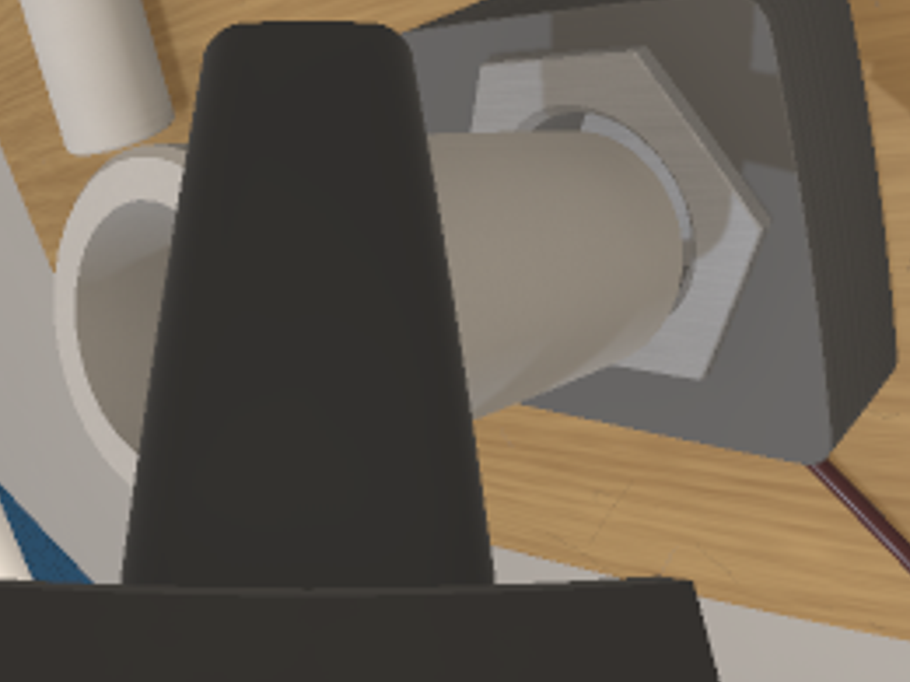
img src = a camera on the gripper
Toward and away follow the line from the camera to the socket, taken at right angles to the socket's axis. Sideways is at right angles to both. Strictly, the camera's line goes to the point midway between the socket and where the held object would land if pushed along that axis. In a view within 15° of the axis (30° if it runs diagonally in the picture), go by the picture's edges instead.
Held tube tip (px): (573, 250)
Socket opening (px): (591, 221)
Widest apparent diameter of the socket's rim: 221 px
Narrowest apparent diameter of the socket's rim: 155 px
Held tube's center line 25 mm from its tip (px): (481, 269)
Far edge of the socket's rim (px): (532, 262)
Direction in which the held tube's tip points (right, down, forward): [0.69, -0.09, 0.72]
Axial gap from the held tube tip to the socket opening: 18.1 mm
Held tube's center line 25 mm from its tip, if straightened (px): (465, 325)
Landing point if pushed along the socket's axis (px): (639, 204)
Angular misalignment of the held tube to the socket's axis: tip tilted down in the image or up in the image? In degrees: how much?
Down, 11°
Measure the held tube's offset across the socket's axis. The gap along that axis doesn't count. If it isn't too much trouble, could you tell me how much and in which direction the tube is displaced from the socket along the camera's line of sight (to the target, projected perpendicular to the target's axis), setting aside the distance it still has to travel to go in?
11.3 mm toward the camera
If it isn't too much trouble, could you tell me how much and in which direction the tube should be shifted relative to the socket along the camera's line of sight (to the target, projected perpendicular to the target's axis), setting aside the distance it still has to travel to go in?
11.3 mm away from the camera
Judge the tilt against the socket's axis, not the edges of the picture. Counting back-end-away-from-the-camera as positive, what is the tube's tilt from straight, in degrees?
-18 degrees
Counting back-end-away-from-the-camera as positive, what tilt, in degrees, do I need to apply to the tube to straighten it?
18 degrees
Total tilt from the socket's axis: 21°
